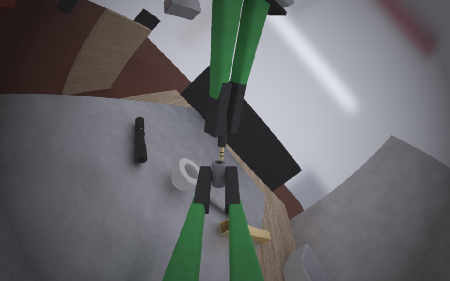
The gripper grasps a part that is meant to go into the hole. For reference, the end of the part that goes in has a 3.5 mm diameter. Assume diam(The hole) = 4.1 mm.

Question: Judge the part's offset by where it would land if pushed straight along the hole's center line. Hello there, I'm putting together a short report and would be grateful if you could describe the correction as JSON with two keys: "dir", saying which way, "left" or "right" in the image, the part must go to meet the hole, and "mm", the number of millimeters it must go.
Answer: {"dir": "left", "mm": 2}
